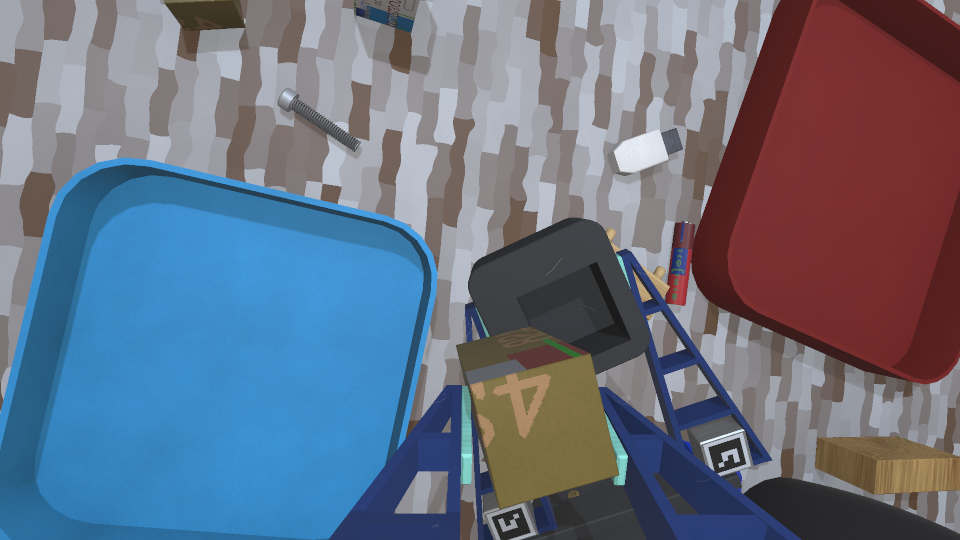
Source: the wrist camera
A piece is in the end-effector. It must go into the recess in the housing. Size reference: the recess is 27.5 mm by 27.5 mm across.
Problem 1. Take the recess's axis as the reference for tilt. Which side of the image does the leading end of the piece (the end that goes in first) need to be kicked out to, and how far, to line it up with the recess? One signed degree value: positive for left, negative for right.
-9°

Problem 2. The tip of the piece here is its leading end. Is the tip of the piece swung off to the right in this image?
No.

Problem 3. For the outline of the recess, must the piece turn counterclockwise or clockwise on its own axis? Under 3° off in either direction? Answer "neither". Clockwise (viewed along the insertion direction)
counterclockwise

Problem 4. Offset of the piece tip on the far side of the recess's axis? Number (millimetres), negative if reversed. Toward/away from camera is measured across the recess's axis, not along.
9

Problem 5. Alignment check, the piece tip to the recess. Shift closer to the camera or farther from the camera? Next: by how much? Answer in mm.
9 mm closer

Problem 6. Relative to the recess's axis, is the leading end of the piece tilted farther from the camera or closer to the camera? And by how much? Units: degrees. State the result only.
7° farther

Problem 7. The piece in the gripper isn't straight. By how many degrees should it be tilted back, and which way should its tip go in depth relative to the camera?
7°, tip toward the camera

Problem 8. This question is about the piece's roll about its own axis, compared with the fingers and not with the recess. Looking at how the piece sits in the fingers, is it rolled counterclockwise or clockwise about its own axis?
counterclockwise

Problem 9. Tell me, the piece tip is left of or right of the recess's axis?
left

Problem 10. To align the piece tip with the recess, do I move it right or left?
right

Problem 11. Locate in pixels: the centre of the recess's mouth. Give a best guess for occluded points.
(573, 318)

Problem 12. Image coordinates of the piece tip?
(501, 372)

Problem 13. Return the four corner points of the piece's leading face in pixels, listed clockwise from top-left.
(455, 345), (529, 326), (547, 400), (473, 420)

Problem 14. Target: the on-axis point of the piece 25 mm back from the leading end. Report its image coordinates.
(514, 389)

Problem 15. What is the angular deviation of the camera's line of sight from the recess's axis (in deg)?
16

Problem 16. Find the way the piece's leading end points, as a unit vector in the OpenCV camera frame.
[-0.09, 0.03, 1.00]

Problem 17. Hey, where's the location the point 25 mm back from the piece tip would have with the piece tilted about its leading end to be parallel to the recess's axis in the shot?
(503, 404)

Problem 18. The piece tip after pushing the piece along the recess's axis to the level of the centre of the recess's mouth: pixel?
(501, 369)
